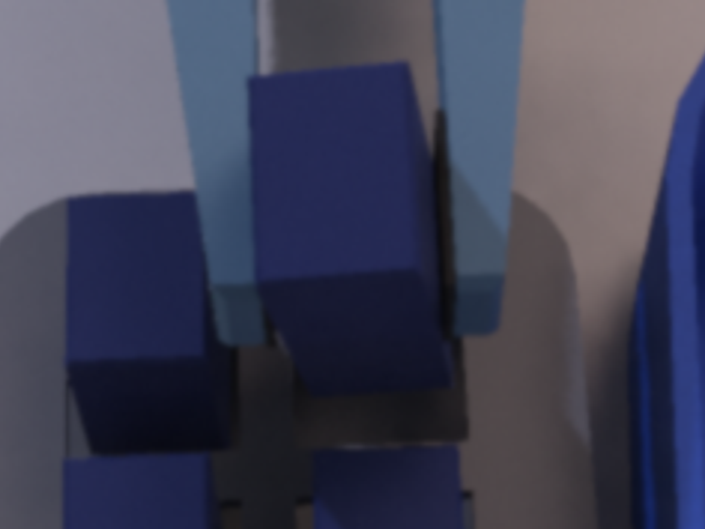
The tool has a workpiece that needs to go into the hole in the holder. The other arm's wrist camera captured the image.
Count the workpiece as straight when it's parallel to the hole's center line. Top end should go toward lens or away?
away
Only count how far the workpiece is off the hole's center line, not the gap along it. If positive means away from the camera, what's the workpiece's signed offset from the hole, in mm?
-1.4 mm
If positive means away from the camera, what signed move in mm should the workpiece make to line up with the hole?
+1.4 mm
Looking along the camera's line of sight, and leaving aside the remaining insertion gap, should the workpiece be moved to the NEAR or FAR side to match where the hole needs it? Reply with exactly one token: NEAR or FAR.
FAR
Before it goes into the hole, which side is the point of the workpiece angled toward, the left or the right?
It's angled toward the right.
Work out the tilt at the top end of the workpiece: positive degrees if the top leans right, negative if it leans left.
-6°
